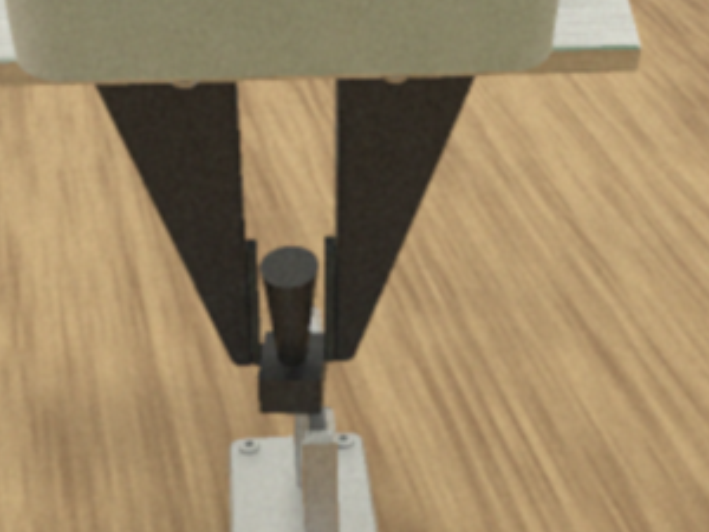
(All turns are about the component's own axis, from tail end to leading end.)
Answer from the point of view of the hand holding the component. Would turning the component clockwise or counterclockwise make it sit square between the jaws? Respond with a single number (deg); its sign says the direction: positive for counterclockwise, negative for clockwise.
7
